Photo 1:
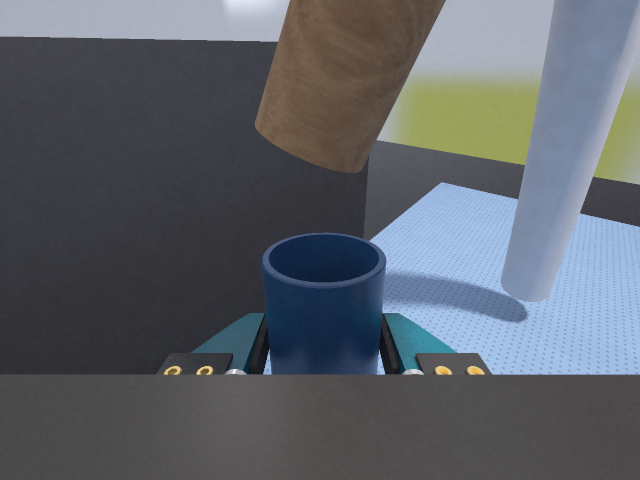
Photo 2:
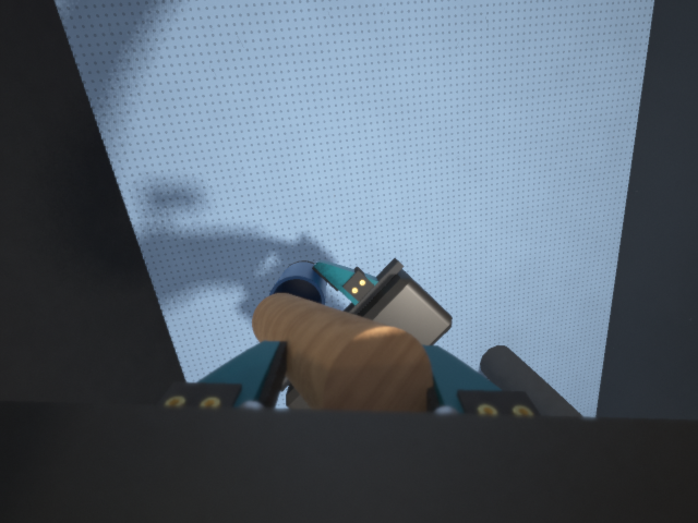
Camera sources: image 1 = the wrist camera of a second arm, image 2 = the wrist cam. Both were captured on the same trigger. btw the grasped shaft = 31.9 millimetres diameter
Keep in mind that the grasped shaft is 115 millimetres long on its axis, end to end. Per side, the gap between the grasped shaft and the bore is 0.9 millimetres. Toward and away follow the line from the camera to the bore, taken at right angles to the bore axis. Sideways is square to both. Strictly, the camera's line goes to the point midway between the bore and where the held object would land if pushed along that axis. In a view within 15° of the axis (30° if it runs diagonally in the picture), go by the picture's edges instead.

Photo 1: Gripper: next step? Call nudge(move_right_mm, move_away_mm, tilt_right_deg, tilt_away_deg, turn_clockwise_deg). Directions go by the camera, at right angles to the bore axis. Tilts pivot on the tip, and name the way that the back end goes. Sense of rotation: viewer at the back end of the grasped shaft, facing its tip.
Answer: nudge(3.5, -4.1, -23, 10, 0)
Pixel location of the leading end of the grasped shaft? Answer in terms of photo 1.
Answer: (310, 144)
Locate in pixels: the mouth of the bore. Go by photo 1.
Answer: (323, 254)
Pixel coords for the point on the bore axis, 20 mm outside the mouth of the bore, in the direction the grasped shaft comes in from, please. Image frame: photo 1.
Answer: (323, 190)
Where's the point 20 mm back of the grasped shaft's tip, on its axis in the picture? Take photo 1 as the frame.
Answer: (340, 69)
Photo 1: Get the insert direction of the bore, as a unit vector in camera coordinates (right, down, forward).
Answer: [0.00, 0.93, 0.37]
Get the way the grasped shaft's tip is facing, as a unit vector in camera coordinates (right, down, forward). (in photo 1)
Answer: [-0.39, 0.79, 0.48]
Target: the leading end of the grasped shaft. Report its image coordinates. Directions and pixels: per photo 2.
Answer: (280, 320)
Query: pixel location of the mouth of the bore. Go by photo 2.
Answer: (296, 303)
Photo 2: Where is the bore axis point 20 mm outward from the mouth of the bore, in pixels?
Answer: (292, 313)
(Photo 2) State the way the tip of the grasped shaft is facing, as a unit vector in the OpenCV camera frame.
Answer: [-0.42, 0.02, 0.91]
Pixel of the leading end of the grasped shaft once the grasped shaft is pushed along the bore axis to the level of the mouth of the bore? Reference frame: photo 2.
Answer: (288, 303)
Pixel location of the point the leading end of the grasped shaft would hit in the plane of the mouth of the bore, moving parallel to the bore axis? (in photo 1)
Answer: (312, 249)
